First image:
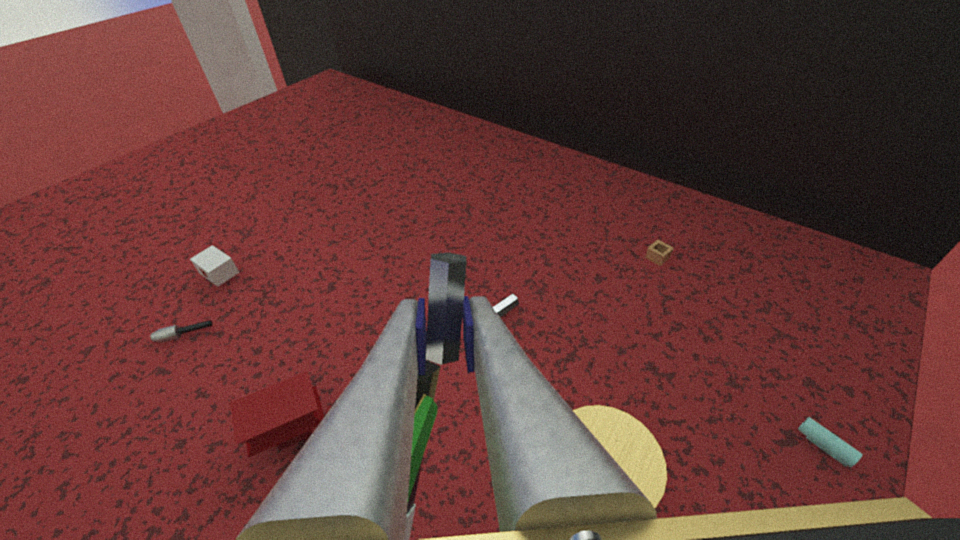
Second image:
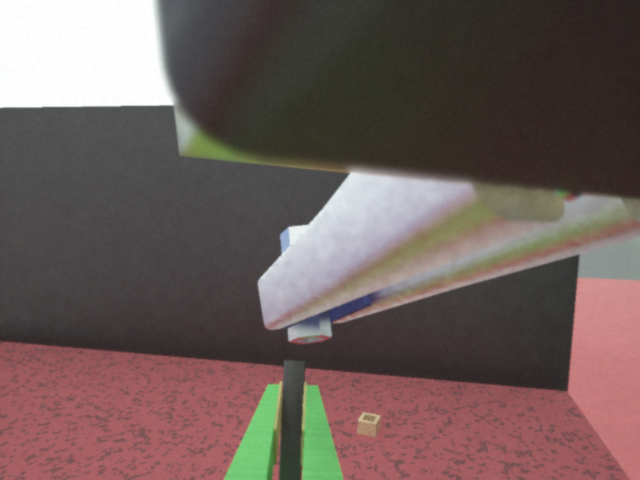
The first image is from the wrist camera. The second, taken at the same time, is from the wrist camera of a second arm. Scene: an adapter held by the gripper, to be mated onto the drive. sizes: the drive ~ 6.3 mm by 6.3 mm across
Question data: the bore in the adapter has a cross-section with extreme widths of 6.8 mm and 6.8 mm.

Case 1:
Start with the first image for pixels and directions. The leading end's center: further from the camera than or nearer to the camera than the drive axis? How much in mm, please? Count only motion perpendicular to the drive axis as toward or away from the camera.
Nearer, 2 mm

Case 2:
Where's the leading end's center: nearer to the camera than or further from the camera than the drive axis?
Nearer
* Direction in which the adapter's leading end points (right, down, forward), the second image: [0.10, 0.93, -0.35]

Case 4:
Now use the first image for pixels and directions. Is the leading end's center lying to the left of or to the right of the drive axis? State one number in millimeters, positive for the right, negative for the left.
+4

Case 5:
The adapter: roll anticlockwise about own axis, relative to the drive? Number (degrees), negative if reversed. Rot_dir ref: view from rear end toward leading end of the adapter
-33
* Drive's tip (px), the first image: (428, 366)
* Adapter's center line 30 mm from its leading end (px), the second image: (301, 248)

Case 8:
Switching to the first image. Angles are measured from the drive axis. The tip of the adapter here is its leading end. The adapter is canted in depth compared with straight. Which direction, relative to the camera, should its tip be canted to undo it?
Away from the camera
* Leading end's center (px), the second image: (310, 340)
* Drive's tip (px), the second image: (294, 361)
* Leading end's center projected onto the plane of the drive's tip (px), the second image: (309, 362)
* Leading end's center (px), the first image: (442, 356)
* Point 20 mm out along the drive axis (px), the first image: (437, 317)
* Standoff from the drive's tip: 7 mm
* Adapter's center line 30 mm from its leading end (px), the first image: (447, 274)
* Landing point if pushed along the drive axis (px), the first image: (439, 372)

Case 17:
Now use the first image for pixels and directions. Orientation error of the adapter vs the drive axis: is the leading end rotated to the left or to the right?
Right

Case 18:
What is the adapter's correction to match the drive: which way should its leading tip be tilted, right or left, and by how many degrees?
Left, 6 degrees
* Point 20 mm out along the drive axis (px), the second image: (297, 297)
